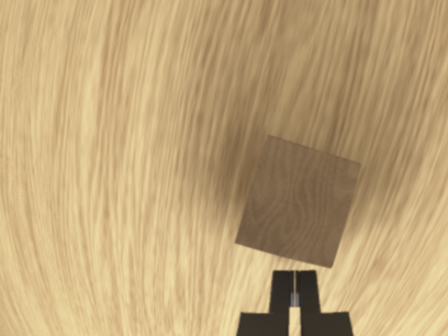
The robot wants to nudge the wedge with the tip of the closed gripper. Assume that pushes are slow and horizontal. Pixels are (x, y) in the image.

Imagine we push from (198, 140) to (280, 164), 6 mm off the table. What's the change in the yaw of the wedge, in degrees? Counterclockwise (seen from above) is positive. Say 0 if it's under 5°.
-27
